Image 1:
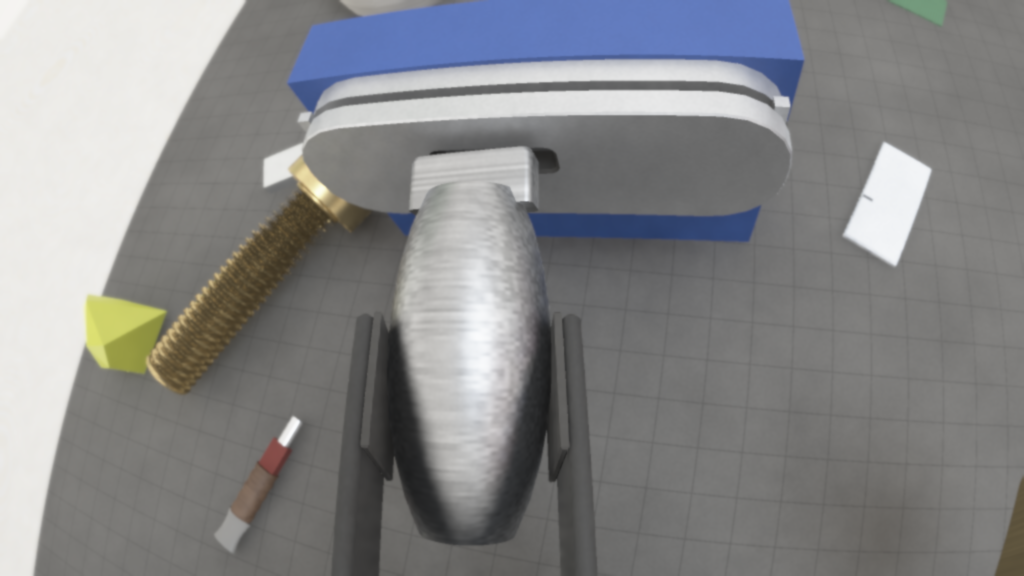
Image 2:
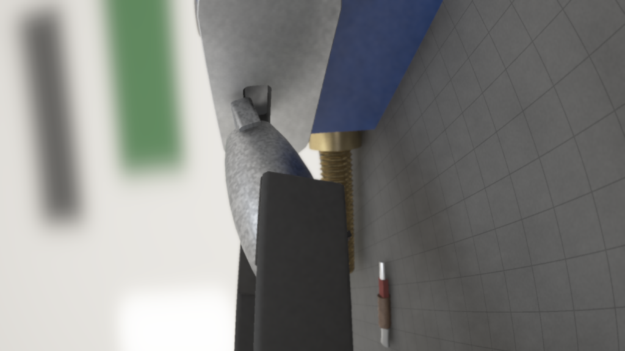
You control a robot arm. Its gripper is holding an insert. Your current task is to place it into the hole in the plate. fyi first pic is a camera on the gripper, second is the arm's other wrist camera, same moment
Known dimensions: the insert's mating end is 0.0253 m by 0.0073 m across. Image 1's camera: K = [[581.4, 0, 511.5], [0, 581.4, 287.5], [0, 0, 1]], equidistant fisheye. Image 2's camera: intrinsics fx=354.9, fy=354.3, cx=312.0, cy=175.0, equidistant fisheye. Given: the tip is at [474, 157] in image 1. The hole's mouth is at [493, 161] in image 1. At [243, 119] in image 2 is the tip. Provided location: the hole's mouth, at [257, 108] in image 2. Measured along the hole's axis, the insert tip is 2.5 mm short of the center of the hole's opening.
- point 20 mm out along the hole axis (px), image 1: [479, 247]
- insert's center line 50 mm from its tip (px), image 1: [468, 411]
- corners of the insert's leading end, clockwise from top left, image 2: [230, 101], [250, 95], [254, 133], [237, 139]
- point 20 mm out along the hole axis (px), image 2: [262, 158]
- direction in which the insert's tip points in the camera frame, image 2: [-0.38, -0.85, 0.37]
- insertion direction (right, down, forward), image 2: [-0.16, -0.92, 0.37]
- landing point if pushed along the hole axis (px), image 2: [243, 113]
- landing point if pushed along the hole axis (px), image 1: [476, 147]
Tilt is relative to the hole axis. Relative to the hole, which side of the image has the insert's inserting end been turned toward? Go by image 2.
Left
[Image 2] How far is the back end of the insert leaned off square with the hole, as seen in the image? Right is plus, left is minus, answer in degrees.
13°
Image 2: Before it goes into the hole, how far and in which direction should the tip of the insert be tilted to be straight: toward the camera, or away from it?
3° toward the camera
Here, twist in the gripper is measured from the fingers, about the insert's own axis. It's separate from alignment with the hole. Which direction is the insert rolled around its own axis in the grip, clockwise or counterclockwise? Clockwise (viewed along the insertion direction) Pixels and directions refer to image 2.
counterclockwise
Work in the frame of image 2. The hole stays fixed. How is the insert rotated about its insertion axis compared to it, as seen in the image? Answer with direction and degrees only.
counterclockwise 2 degrees
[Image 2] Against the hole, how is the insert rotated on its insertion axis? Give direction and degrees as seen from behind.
Anticlockwise 2°
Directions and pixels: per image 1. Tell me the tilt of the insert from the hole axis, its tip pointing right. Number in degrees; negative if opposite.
-8
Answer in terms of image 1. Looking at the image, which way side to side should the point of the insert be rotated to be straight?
Right
